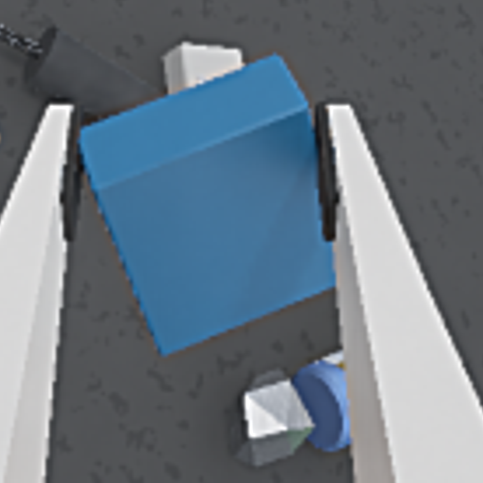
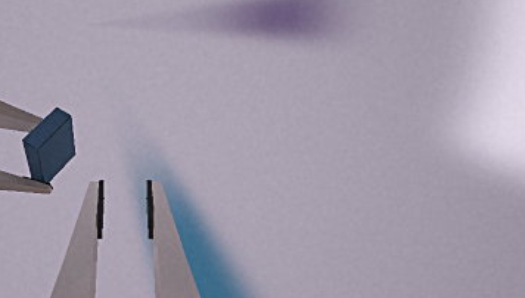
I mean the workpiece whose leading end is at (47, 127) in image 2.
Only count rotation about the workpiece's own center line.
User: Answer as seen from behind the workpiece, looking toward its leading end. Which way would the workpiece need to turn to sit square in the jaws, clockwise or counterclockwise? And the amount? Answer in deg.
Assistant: clockwise, 18°
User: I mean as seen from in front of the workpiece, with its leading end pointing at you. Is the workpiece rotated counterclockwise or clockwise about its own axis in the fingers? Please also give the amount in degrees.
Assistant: clockwise, 18°
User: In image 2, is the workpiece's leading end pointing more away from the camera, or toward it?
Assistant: toward
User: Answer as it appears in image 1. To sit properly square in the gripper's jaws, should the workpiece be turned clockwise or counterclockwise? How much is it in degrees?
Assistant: clockwise, 18°
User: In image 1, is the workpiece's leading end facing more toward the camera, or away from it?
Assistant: away
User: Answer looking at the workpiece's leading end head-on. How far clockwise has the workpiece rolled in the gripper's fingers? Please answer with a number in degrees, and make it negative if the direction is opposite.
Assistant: +18
